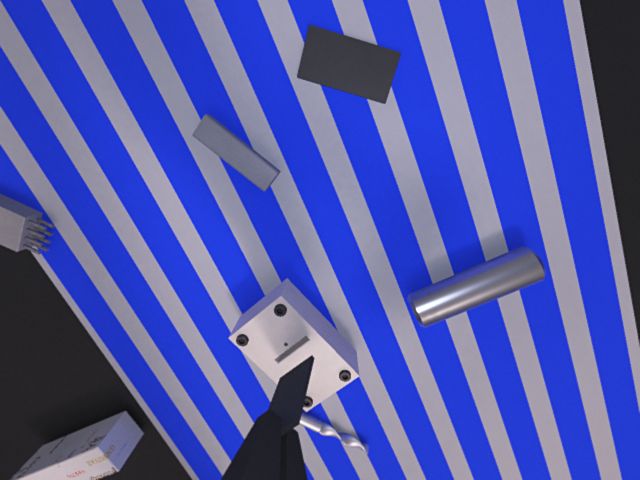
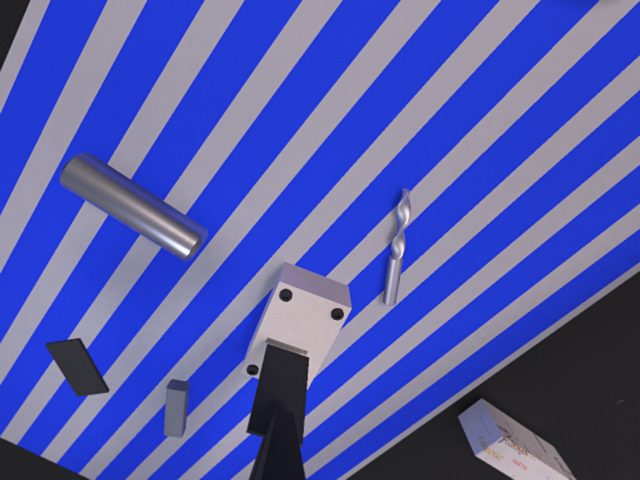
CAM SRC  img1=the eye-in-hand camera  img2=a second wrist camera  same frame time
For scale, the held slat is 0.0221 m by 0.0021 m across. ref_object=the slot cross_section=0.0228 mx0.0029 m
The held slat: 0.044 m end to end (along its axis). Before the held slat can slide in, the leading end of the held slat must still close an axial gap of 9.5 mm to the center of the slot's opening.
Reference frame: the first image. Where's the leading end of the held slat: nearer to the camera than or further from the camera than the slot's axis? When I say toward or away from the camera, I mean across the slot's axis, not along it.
further

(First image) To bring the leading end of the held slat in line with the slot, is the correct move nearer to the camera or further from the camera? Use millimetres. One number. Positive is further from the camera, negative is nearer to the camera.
-3.0

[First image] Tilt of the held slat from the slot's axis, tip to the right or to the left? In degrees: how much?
right, 5.0 degrees

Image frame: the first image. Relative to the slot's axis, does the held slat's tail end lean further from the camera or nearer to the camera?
nearer

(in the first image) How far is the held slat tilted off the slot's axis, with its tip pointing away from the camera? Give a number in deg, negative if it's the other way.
+2.8
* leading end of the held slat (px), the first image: (297, 367)
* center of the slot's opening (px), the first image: (291, 350)
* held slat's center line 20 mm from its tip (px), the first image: (288, 394)
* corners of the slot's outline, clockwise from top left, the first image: (274, 359), (306, 336), (309, 340), (278, 363)
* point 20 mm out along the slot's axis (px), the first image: (286, 375)
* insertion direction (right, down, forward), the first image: [0.04, -0.30, 0.95]
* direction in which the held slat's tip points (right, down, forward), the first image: [0.12, -0.24, 0.96]
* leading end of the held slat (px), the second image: (288, 351)
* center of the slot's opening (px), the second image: (287, 346)
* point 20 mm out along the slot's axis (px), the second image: (282, 375)
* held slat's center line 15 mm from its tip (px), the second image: (284, 376)
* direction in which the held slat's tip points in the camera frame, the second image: [0.04, -0.47, 0.88]
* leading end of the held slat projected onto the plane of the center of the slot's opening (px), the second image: (289, 339)
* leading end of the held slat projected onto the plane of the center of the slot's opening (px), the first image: (298, 356)
